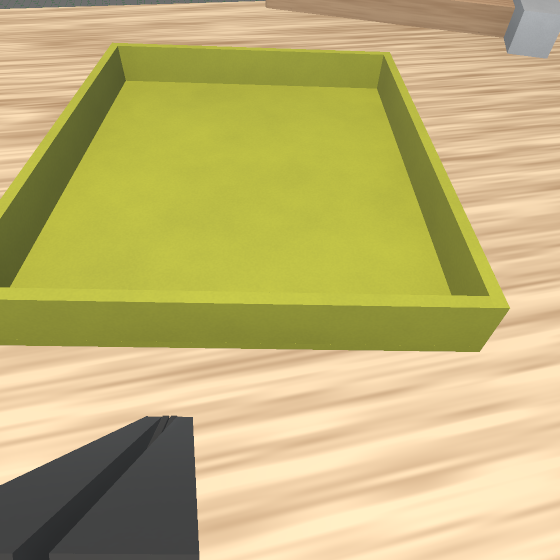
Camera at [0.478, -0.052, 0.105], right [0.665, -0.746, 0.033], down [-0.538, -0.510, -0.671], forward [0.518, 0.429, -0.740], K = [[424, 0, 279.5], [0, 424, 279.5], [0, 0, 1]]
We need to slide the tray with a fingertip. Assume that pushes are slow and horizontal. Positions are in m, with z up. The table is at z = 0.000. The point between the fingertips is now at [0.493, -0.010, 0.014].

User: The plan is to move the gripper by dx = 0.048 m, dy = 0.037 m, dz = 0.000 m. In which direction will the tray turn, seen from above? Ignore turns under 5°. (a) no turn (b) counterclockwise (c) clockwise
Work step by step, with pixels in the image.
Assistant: The push goes from [170, 424] to [217, 238].
In the image, it goes mostly up.
The center of mass is at [244, 164]. Projected to the push's height, it's at [243, 145].
The push's line passes through the center of mass.
Pushing up, through the center of mass, slides it with almost no turn.
Answer: a
